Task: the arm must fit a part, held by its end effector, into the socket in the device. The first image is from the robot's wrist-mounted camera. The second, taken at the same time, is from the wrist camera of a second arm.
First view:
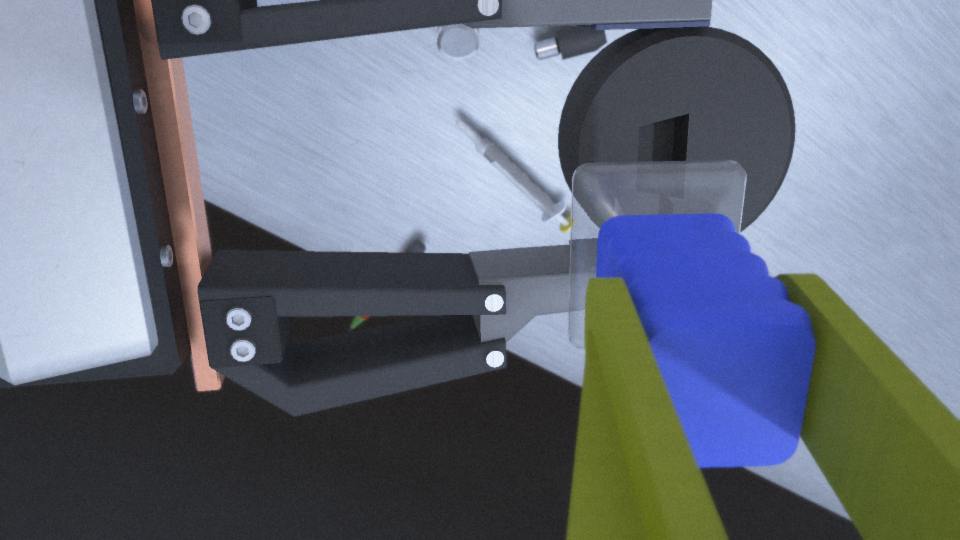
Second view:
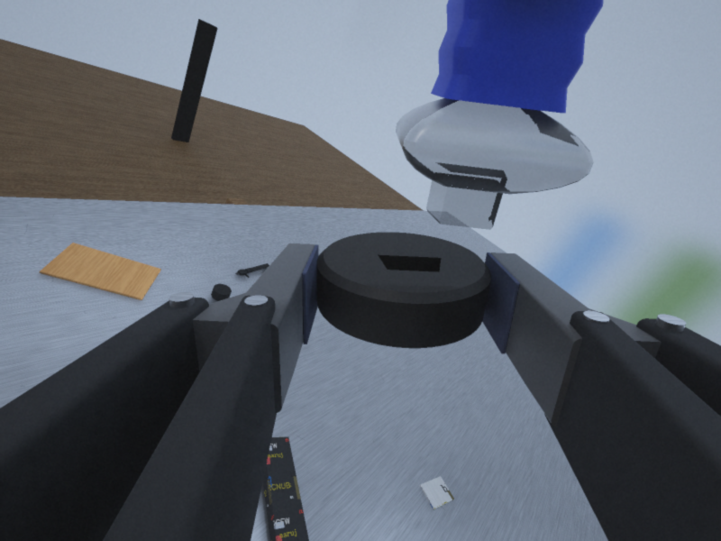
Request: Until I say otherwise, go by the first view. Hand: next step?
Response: Swing the part's back end 5° right and 4° up in the image, pivoting on its tip. Shift the part 10.5 mm right and 10.8 mm up in the image. Then push it straight in.
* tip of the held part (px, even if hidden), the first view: (635, 223)
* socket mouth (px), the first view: (662, 158)
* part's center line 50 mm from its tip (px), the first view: (690, 332)
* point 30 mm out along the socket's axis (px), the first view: (706, 189)
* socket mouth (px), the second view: (411, 263)
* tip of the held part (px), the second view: (461, 220)
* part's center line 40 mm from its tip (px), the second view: (506, 45)
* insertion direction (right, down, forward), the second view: [-0.04, 0.92, 0.40]
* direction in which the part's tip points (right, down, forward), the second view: [-0.11, 0.87, 0.47]
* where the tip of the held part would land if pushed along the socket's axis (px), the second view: (452, 279)
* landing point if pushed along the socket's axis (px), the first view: (616, 203)
